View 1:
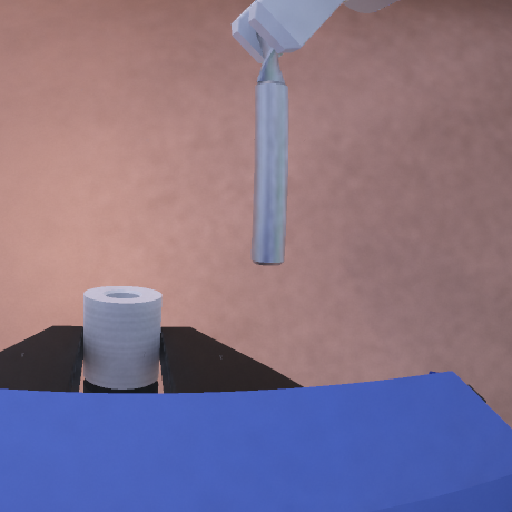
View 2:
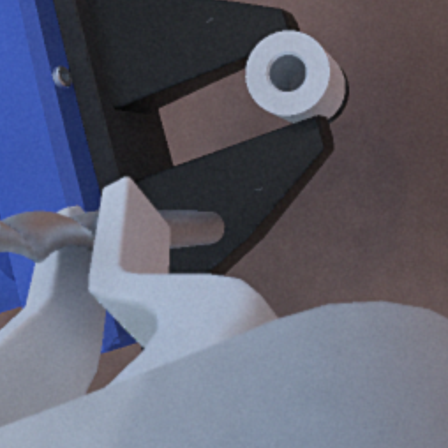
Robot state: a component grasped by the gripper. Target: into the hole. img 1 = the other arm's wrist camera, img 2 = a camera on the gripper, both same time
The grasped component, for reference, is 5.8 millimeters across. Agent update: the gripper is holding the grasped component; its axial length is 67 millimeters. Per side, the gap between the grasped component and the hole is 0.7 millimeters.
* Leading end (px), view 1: x=267, y=263
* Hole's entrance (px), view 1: x=122, y=293
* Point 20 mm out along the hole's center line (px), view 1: x=125, y=196
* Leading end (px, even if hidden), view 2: x=209, y=227
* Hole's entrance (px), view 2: x=287, y=72
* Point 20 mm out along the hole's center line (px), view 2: x=258, y=51
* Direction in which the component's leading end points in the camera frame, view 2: [0.32, -0.02, 0.95]
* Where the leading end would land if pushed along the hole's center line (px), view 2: x=227, y=226
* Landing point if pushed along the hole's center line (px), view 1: x=263, y=319
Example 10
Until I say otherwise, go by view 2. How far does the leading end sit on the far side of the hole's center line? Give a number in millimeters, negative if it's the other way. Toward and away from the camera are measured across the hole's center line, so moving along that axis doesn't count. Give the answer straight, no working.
3.0
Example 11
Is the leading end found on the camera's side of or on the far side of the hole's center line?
Far side
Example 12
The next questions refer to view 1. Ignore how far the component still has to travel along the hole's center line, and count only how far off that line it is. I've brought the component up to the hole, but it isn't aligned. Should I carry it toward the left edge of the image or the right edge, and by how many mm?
The left edge, 26.6 mm
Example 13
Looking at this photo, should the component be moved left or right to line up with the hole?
It should be moved left.
